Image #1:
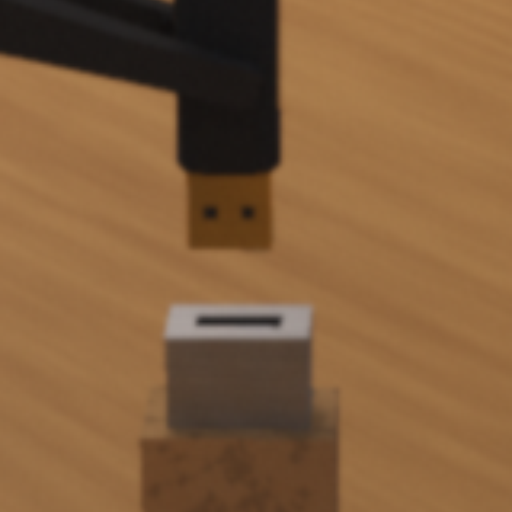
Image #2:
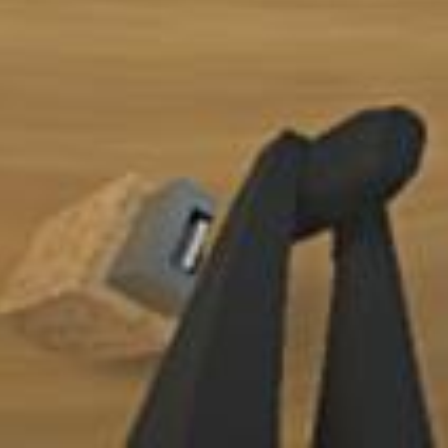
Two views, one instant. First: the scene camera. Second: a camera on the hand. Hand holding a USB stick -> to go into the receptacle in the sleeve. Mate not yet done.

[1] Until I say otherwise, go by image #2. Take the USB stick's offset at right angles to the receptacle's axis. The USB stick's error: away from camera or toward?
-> Toward the camera.
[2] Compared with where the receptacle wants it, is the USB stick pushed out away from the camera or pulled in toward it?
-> Pulled in
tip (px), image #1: [230, 245]
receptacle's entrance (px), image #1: [239, 321]
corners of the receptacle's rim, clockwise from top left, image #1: [196, 314], [283, 315], [281, 327], [194, 327]
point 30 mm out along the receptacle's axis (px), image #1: [235, 121]
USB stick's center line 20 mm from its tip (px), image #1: [228, 112]
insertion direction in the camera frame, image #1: [0.01, 0.95, 0.31]
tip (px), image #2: [223, 229]
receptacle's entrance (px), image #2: [193, 241]
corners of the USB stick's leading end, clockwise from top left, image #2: [223, 194], [246, 207], [223, 265], [198, 252]
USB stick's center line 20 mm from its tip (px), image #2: [293, 197]
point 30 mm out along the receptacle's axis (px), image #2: [293, 195]
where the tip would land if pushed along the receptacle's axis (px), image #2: [189, 244]
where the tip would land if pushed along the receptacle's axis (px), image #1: [232, 319]
